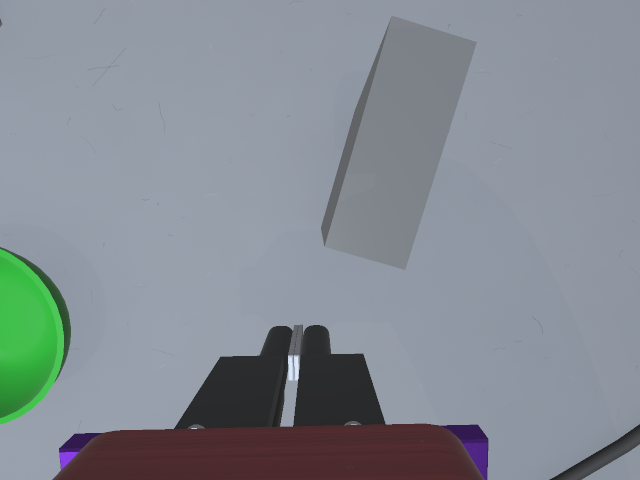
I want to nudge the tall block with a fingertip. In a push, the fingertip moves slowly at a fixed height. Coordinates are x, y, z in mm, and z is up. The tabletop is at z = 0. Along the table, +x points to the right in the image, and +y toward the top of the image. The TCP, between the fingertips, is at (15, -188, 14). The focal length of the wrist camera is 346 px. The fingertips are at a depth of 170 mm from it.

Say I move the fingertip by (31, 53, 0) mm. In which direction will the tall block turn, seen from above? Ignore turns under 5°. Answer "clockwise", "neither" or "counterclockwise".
counterclockwise
